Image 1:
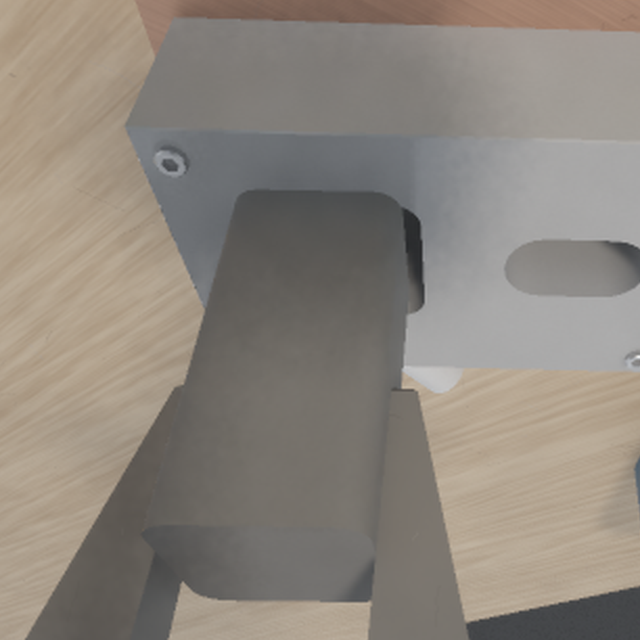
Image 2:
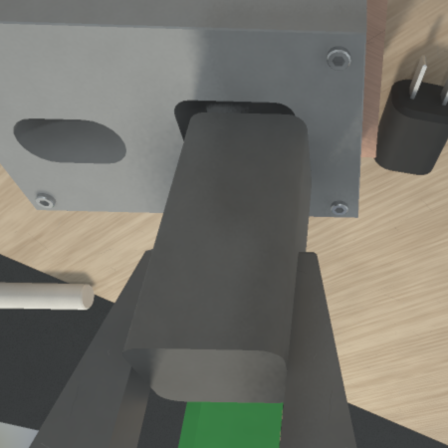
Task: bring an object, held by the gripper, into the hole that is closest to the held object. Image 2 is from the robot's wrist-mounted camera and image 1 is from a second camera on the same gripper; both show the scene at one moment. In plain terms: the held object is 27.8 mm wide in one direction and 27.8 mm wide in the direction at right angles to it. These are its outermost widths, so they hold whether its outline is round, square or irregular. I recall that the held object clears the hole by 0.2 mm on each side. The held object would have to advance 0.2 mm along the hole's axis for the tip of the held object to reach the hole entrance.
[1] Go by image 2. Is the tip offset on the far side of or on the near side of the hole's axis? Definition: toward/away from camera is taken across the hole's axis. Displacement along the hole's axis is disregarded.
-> far side

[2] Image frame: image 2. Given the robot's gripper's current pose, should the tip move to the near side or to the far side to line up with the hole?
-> near side

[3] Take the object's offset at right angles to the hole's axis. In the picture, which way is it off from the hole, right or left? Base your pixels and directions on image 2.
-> right

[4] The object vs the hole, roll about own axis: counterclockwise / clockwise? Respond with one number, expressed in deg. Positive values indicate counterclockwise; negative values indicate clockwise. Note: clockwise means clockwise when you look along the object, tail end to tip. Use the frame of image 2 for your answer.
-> 0
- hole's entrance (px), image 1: (345, 263)
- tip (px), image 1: (327, 252)
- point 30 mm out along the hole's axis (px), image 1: (324, 402)
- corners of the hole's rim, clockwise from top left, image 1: (249, 201), (420, 206), (425, 315), (282, 311)
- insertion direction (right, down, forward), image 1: [0.01, -0.83, 0.56]
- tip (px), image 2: (254, 156)
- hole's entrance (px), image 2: (242, 146)
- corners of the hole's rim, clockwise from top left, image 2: (169, 99), (294, 103), (302, 185), (198, 183)
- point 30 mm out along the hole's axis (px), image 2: (222, 246)
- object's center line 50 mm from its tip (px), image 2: (222, 339)
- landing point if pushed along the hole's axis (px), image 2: (254, 155)
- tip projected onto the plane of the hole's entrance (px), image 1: (328, 251)

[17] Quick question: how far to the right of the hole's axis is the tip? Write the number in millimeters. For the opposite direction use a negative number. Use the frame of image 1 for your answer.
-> -3.4

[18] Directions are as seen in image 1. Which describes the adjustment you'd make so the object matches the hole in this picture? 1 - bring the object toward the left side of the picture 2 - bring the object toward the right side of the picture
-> 2

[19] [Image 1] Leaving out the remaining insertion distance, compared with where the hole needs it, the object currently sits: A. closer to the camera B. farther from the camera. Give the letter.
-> A

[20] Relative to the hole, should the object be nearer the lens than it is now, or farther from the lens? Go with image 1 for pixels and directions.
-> Farther
